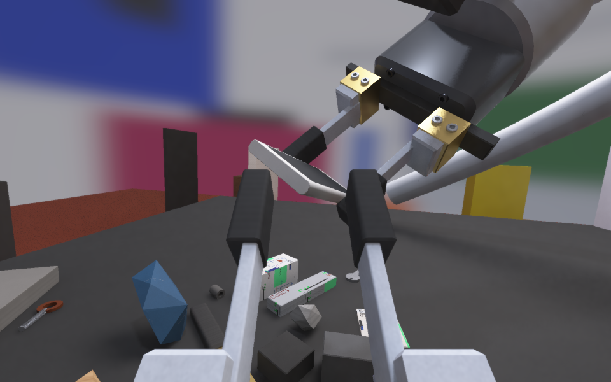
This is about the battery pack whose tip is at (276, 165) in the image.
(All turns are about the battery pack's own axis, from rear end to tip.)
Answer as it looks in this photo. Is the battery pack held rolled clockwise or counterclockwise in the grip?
Counterclockwise

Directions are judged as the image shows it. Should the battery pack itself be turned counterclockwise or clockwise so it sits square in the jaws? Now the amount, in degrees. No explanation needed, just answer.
Clockwise, 4°
